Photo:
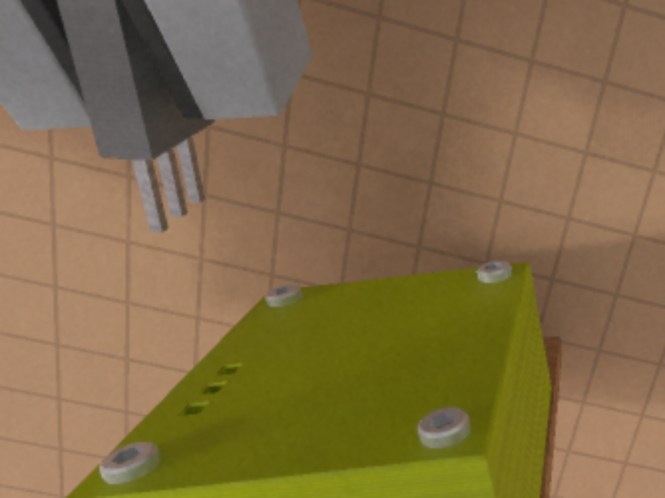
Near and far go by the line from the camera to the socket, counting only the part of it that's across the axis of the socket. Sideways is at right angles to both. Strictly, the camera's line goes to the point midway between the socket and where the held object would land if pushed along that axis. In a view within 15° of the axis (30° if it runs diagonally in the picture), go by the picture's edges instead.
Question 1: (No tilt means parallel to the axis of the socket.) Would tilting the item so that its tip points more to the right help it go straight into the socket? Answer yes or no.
yes
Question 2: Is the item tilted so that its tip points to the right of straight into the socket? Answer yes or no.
no
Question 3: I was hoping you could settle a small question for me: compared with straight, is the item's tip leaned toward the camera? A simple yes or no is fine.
No
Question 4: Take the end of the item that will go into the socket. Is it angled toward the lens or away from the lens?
Away from the lens
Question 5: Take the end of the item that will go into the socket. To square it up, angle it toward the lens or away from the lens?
Toward the lens
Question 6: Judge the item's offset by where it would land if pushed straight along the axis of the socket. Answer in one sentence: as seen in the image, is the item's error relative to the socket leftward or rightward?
Its error is rightward.
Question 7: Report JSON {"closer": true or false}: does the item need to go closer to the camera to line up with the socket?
{"closer": true}
